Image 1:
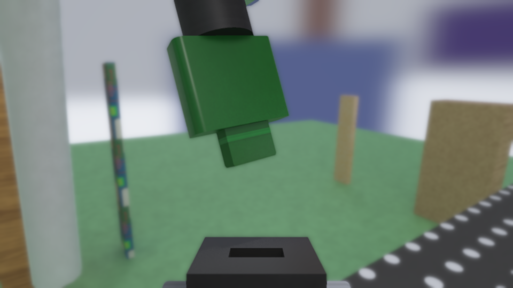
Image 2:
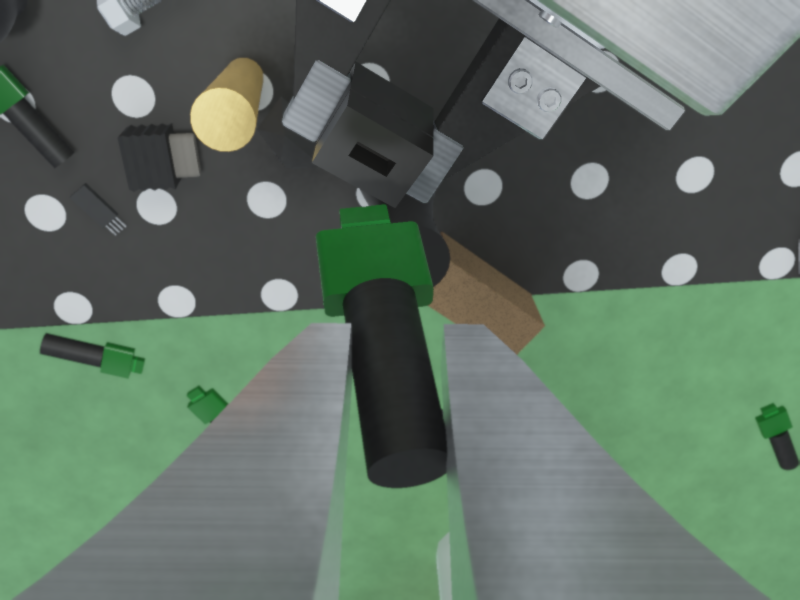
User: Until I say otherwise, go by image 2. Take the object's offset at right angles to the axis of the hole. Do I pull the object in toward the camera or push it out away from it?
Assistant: Pull it in toward the camera, 3 mm.

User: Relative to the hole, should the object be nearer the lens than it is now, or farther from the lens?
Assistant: Nearer

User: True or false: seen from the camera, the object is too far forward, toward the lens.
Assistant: False

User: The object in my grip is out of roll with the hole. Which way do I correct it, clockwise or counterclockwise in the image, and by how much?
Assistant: Clockwise, by 32°.

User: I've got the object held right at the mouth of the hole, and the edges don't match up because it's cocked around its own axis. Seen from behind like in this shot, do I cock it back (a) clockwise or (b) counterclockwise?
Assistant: a

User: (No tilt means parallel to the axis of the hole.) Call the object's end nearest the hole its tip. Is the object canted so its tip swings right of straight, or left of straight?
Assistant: Left

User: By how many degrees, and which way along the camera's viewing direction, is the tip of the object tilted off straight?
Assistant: 9° toward the camera

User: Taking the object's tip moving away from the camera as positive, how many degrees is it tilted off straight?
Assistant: -9°

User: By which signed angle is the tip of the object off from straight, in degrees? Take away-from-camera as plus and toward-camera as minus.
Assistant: -9°
